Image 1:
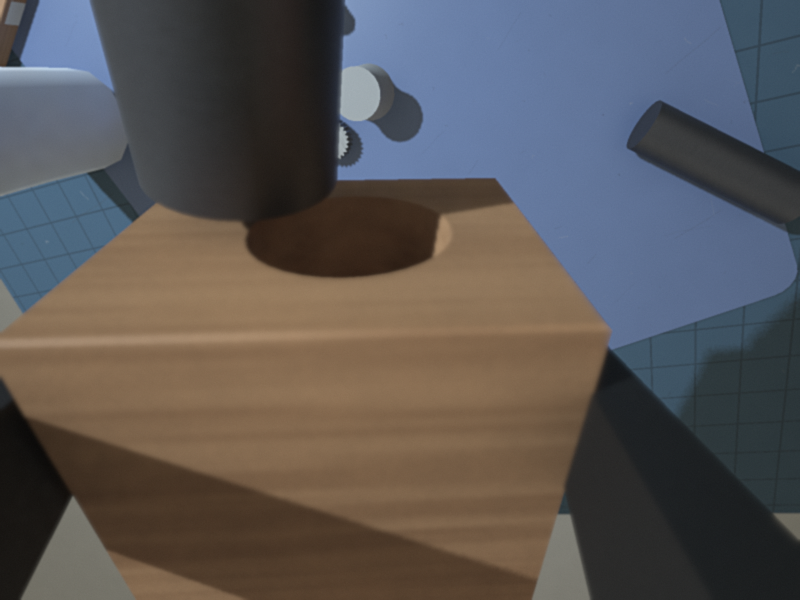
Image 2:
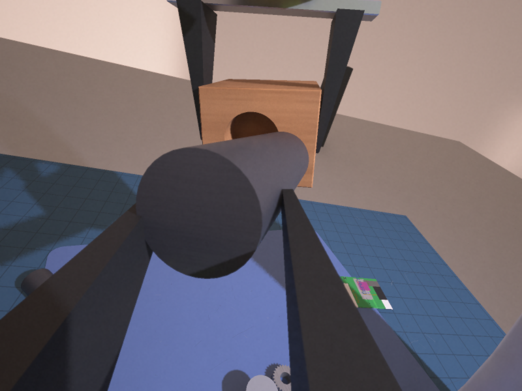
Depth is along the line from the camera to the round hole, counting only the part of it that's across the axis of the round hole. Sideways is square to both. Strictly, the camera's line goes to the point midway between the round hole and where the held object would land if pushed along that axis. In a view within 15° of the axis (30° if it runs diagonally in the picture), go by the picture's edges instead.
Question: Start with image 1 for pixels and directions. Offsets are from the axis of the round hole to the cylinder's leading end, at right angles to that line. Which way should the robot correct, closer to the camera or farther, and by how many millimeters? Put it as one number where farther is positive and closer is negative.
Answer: -10.4 mm
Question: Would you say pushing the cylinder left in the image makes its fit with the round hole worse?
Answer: Yes
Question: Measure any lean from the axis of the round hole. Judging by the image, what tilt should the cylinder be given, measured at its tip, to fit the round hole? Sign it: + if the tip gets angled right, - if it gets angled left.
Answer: 5°
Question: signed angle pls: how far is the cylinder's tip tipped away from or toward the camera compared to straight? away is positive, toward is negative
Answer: +11°
